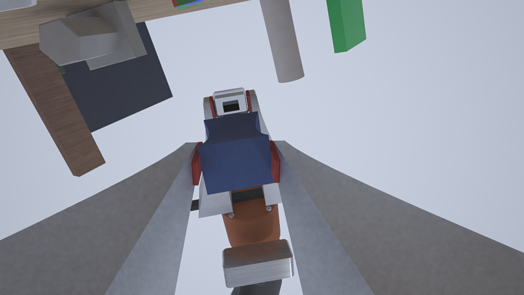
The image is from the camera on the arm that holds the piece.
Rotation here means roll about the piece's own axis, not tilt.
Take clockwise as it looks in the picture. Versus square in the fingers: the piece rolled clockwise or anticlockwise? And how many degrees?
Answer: 8 degrees anticlockwise
